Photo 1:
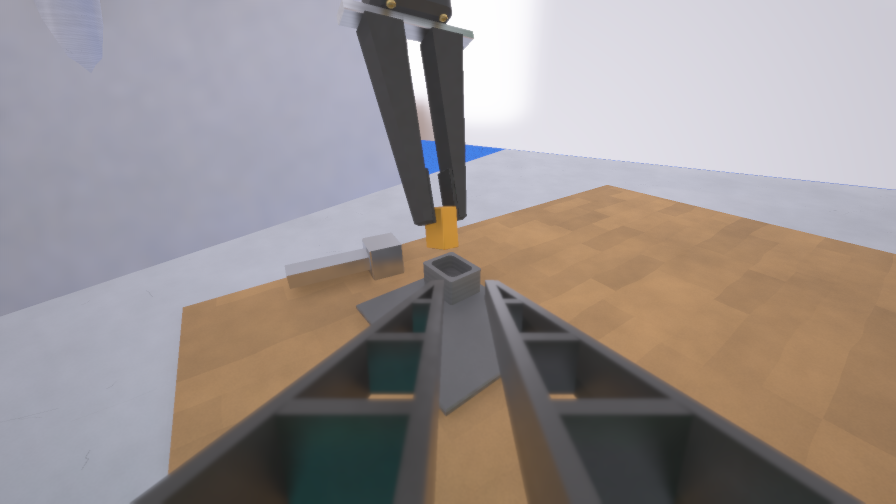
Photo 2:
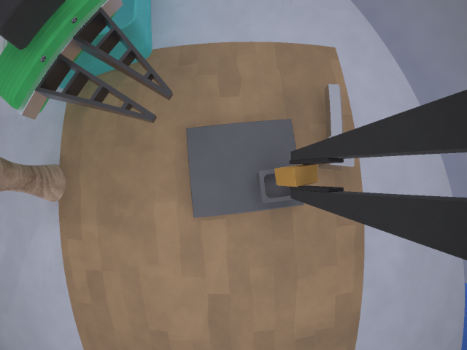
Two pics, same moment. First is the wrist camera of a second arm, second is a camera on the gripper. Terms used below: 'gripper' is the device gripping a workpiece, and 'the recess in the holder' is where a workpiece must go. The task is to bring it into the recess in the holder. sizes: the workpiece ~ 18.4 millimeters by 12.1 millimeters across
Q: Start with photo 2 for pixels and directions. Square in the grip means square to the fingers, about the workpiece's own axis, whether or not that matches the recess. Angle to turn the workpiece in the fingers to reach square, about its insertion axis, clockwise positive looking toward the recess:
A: +9°

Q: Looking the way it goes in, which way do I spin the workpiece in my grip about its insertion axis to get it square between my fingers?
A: Clockwise

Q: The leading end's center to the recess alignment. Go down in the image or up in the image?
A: Down

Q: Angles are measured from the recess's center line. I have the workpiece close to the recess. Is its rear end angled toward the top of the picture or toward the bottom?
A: Bottom

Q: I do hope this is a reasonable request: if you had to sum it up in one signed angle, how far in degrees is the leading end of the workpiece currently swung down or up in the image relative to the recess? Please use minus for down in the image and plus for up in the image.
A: +6°

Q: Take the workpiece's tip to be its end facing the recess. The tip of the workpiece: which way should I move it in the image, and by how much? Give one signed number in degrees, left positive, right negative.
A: -16°

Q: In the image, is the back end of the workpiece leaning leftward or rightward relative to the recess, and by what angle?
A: Rightward, 16°

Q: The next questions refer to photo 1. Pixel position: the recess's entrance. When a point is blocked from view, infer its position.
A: [451, 265]

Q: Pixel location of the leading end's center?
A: [442, 247]

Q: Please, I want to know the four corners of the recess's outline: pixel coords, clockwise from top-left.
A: [428, 262], [451, 254], [474, 268], [451, 278]

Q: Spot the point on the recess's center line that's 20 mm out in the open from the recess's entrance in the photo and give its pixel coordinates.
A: [451, 238]

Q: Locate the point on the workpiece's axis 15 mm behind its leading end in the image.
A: [440, 223]

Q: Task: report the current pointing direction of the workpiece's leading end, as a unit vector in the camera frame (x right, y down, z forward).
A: [0.06, 0.98, 0.17]

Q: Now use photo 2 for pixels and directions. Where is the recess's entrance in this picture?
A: [280, 184]

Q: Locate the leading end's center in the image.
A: [286, 175]

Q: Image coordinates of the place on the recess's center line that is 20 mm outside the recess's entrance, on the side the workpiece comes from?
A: [286, 182]

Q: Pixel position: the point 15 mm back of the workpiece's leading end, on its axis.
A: [297, 175]

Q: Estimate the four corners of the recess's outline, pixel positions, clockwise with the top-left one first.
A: [263, 174], [294, 171], [297, 194], [266, 198]

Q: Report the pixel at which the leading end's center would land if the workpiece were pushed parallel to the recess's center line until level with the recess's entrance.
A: [281, 177]

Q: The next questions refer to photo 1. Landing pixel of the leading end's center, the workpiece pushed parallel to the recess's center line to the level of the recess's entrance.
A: [442, 267]

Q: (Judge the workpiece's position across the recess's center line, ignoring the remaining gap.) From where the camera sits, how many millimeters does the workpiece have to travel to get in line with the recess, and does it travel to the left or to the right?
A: 5.6 mm, to the right

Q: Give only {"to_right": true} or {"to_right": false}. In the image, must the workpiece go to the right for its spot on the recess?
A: {"to_right": true}
